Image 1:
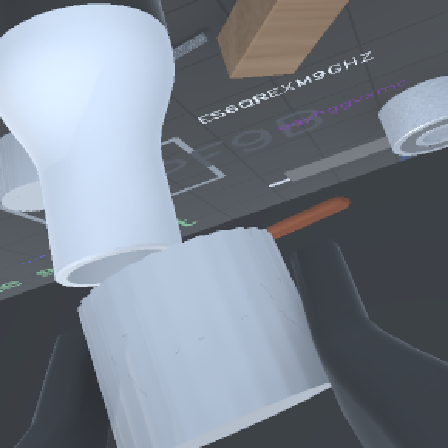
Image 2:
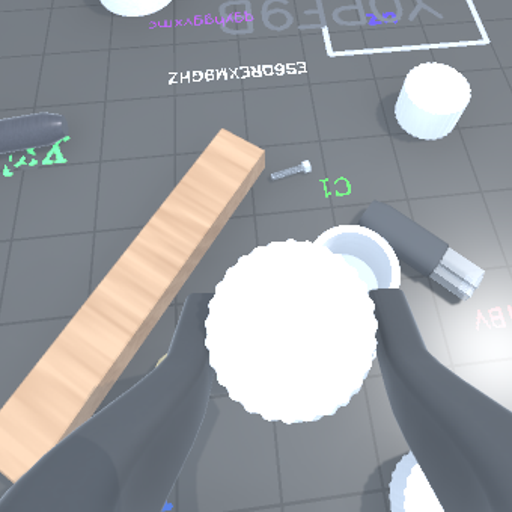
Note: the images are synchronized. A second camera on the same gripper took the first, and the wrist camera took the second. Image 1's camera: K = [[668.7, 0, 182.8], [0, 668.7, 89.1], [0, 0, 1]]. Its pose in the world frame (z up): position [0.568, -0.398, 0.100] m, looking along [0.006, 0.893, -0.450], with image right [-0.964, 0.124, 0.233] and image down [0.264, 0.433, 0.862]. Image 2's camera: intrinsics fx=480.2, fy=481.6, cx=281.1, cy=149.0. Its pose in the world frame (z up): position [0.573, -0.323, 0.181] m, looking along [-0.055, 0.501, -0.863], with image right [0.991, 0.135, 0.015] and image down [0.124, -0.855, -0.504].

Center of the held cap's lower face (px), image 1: x=177, y=276
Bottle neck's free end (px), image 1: x=121, y=267
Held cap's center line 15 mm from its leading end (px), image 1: x=220, y=389
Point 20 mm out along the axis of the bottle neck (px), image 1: x=146, y=398
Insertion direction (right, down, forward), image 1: [-0.23, -0.86, 0.45]
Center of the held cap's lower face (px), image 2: x=300, y=340
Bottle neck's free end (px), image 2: x=353, y=269
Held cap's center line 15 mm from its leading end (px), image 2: x=292, y=328
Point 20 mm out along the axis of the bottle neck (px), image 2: x=368, y=238
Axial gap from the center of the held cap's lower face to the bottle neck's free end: 7.5 mm
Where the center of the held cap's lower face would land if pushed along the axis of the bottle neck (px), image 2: x=298, y=346
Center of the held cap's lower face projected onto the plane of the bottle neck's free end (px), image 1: x=165, y=223
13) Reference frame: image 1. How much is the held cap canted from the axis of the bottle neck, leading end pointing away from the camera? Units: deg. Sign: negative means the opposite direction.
3
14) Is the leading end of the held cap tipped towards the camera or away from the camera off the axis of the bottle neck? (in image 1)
Away
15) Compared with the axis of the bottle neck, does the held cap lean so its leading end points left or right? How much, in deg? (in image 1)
Left, 7 degrees
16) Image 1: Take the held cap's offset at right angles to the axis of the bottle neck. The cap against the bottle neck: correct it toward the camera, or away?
away
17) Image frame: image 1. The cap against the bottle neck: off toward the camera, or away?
toward the camera
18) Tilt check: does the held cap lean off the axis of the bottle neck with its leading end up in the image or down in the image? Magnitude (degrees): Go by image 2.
Up, 1 degree
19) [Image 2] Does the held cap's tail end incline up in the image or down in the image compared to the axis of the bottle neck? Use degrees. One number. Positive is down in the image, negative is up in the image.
1
